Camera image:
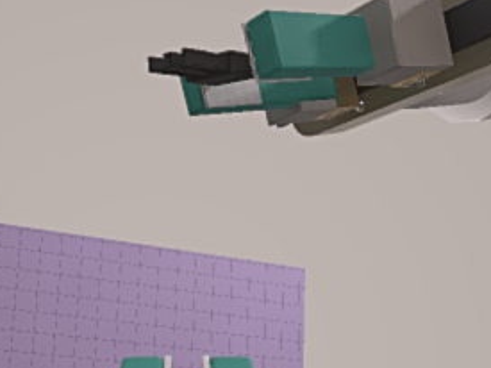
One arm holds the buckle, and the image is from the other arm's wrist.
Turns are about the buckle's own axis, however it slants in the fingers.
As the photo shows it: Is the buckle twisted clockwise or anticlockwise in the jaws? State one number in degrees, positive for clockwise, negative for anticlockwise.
12
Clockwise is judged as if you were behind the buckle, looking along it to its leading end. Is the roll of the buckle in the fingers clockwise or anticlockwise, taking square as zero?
Anticlockwise
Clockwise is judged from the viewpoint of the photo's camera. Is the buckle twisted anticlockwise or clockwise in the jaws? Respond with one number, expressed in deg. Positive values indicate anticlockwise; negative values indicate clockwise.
-12
